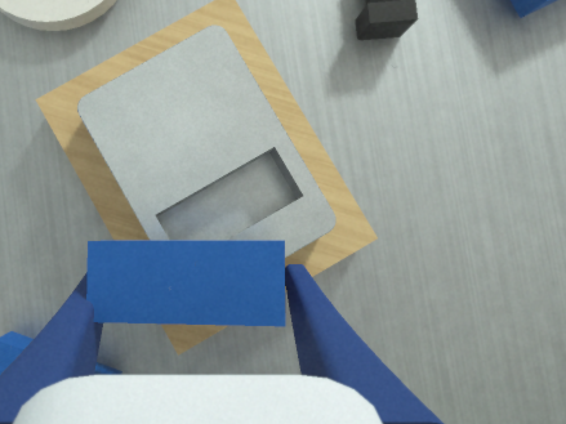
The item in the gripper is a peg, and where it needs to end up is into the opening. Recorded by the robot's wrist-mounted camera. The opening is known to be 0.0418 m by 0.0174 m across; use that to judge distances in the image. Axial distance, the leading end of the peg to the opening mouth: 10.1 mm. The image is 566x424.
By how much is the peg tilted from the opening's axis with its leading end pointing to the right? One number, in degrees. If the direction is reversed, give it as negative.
+8
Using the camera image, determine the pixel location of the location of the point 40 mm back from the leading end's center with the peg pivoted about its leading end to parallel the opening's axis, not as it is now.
[215, 281]
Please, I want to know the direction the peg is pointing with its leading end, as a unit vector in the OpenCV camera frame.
[0.15, 0.09, 0.98]
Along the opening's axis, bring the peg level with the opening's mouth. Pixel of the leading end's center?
[210, 268]
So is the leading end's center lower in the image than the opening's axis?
Yes
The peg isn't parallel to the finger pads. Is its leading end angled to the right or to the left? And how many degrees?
Right, 8°
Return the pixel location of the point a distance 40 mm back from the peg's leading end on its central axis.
[188, 280]
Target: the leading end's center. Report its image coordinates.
[211, 270]
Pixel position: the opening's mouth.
[229, 205]
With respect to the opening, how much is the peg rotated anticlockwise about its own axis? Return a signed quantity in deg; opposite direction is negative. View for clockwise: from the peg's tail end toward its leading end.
-30
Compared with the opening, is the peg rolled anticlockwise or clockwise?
Clockwise
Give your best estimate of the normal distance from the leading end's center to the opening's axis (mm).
19.7 mm
